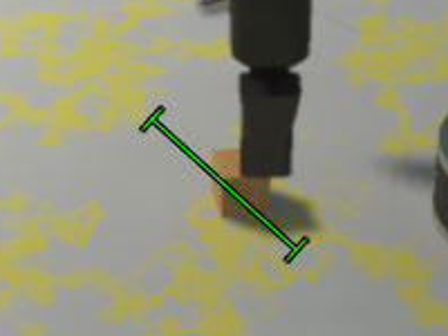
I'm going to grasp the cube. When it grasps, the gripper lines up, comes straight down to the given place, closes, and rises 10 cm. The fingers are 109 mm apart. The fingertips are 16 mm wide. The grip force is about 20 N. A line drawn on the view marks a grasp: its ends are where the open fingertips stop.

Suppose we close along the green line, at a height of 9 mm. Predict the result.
It's held firmly, and lifts cleanly.
